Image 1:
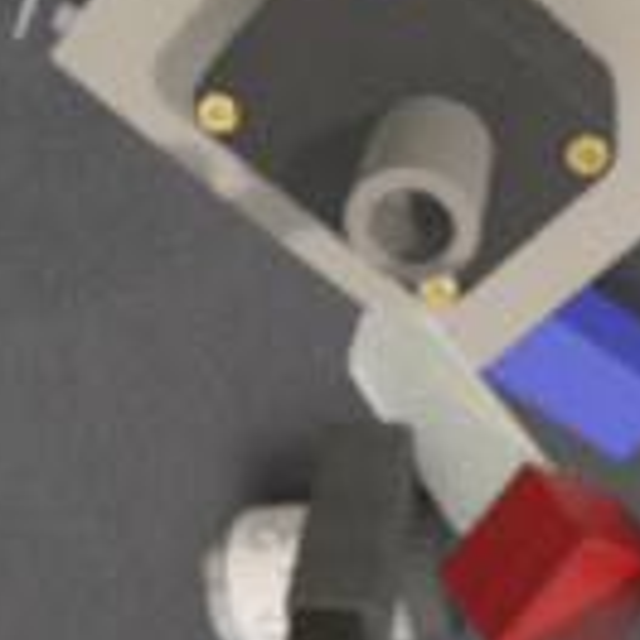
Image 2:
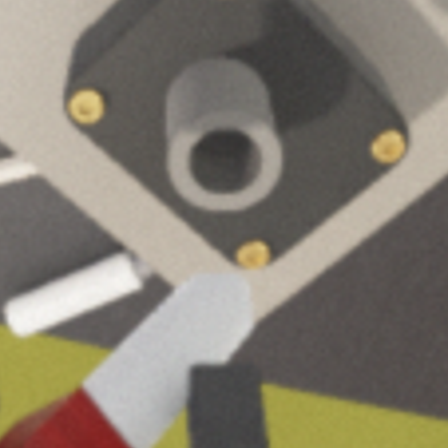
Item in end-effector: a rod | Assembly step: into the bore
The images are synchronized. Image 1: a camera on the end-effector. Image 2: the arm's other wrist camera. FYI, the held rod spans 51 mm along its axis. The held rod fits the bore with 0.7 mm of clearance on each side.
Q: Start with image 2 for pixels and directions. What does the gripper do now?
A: Swing the rod's back end 30° to the right and 6° away from the viewer, pivoting on its tip. Shift the rod 5 mm toward the viewer. Then guide it straight in.
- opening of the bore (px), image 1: (411, 227)
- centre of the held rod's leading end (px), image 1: (374, 320)
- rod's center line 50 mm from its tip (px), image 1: (584, 604)
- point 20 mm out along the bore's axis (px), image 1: (390, 310)
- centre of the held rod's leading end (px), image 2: (237, 284)
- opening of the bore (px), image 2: (225, 162)
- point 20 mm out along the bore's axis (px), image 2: (233, 225)
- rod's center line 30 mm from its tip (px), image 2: (128, 403)
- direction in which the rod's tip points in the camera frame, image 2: [0.49, -0.44, 0.75]
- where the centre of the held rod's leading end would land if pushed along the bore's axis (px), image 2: (225, 186)
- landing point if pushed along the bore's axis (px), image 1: (407, 198)
